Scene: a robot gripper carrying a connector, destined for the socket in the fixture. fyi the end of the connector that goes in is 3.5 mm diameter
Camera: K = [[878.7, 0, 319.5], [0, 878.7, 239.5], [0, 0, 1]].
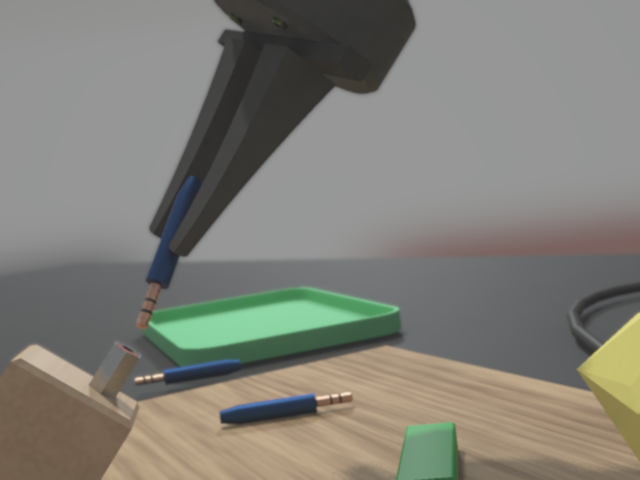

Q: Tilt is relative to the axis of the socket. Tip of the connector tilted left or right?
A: Right

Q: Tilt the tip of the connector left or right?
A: Left

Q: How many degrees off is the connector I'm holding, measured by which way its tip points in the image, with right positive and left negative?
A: 11°

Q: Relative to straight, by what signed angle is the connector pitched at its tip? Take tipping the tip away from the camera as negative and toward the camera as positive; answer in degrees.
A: +25°
